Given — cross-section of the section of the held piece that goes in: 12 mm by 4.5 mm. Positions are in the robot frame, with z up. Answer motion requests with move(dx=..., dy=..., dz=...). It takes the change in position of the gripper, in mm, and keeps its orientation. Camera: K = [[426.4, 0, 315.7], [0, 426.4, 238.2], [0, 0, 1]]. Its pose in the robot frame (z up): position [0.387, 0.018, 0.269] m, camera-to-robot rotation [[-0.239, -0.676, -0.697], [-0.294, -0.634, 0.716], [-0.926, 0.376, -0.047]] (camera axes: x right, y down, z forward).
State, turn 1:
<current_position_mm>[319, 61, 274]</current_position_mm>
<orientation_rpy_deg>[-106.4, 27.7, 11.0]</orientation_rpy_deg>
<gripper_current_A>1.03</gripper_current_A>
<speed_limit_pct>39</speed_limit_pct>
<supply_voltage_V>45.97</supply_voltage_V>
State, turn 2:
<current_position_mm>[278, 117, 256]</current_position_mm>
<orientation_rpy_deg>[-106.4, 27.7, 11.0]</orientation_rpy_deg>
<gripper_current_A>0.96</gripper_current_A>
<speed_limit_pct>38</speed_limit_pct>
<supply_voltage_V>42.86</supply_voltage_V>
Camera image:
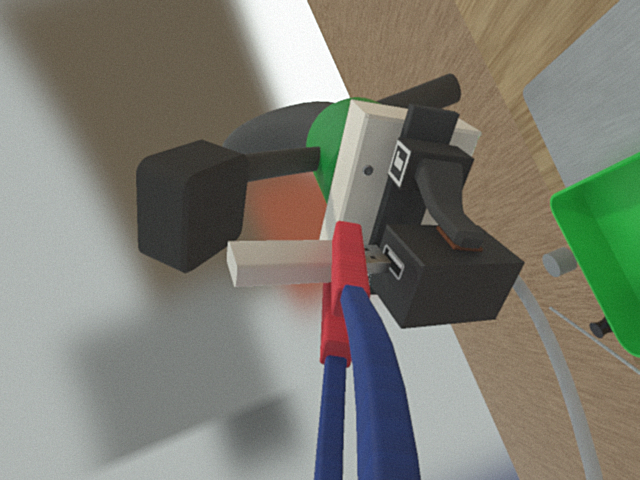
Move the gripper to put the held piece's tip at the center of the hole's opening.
move(dx=-1, dy=-2, dz=-3)

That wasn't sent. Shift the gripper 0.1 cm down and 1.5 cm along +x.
move(dx=15, dy=0, dz=-1)

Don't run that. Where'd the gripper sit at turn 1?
[319, 61, 274]
